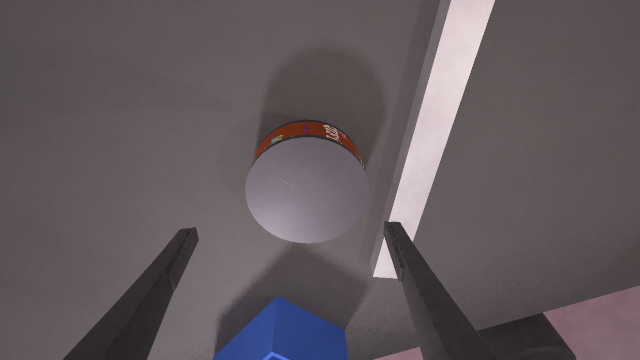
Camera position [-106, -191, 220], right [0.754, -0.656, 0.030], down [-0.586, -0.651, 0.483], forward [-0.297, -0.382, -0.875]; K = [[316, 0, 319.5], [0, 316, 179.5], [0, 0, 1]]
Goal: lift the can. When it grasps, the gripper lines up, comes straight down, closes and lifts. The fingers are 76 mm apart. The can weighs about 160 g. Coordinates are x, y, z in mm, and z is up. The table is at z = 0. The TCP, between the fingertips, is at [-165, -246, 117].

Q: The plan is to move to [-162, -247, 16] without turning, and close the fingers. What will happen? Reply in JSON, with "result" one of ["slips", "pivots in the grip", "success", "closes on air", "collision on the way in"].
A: {"result": "slips"}
